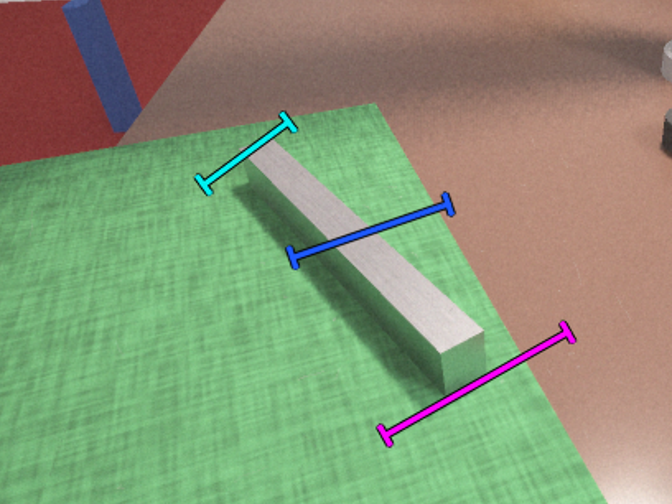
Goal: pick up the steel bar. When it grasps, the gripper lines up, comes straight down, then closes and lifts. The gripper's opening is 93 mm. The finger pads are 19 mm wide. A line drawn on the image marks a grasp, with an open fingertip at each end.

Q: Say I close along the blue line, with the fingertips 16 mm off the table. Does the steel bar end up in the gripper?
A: Yes.
